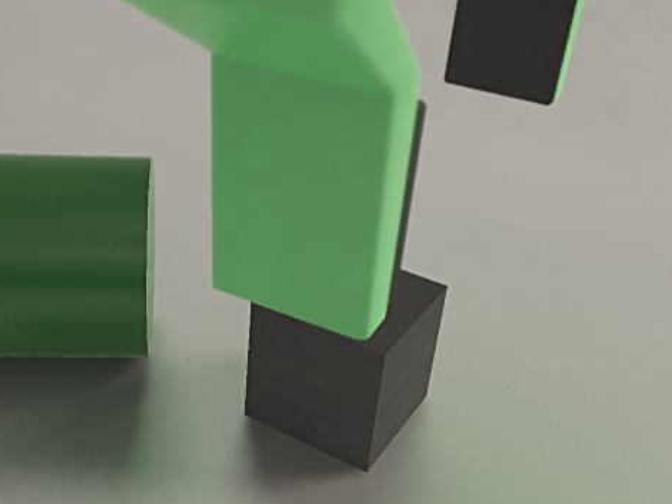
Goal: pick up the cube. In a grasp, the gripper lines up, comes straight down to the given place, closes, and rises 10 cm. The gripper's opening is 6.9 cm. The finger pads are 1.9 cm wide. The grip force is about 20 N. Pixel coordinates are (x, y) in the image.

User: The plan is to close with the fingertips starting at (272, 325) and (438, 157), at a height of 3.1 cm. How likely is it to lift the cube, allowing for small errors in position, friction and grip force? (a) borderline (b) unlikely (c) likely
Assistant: b
